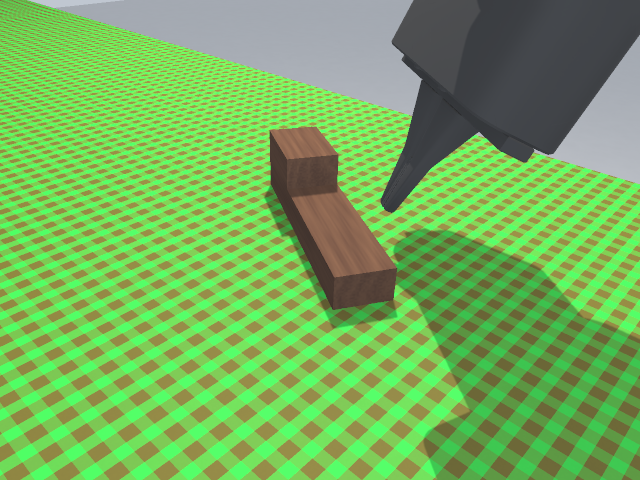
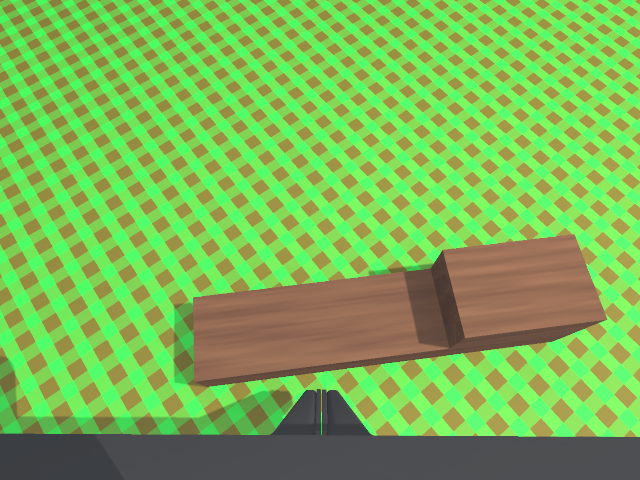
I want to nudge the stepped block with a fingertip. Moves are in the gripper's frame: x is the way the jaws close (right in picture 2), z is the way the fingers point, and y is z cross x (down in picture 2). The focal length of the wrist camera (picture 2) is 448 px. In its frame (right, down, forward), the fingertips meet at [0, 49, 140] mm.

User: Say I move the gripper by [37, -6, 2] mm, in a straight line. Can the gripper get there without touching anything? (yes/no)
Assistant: yes
